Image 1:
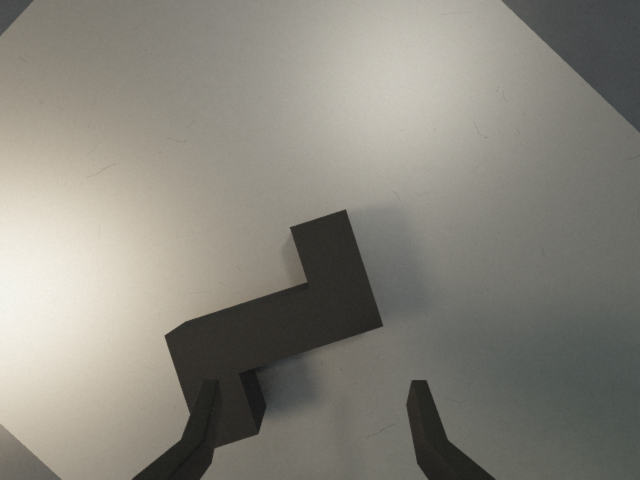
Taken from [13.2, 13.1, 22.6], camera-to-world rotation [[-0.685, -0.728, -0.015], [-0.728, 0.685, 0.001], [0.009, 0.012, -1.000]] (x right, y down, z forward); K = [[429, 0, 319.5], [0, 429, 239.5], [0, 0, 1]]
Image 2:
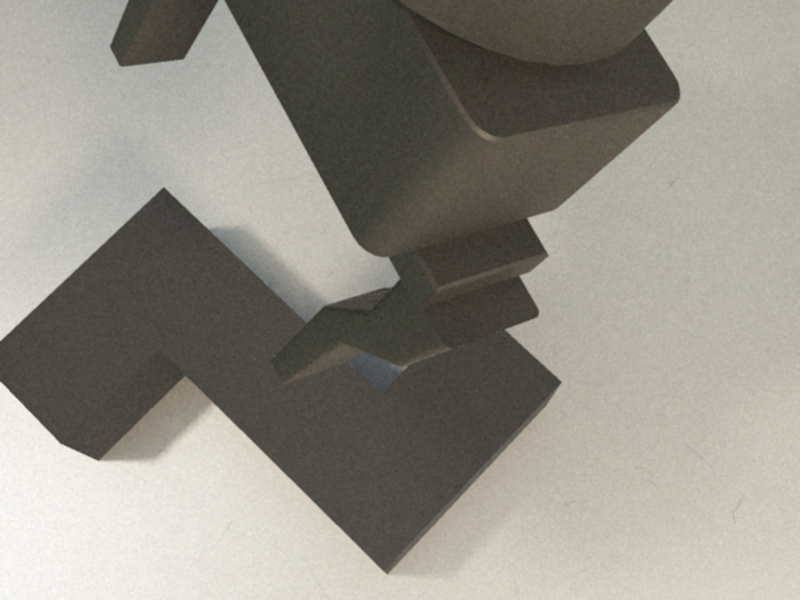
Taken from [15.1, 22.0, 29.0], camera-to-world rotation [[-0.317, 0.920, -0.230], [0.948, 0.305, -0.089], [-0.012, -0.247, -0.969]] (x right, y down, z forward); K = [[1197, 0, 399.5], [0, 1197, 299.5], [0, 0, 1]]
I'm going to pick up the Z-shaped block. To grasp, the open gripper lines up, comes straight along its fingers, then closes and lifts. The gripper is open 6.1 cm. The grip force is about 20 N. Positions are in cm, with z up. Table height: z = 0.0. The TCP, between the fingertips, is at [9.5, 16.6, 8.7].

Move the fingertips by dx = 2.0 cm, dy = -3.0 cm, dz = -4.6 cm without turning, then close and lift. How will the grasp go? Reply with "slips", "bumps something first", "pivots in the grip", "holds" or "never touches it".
never touches it
